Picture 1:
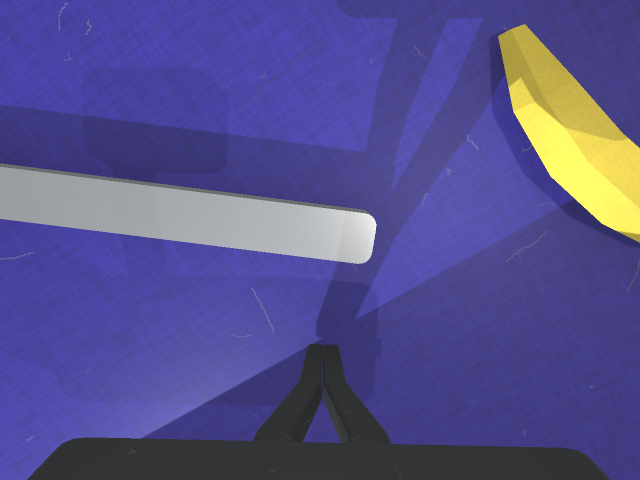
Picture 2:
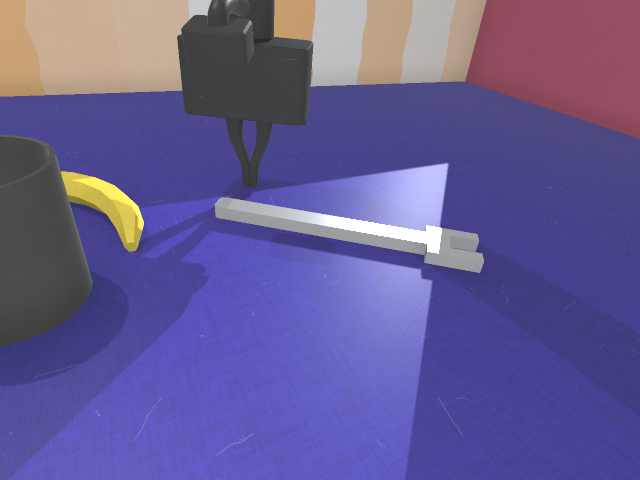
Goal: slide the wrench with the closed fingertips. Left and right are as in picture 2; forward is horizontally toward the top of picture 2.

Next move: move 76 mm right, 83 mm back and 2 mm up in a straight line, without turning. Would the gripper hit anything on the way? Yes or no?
Yes
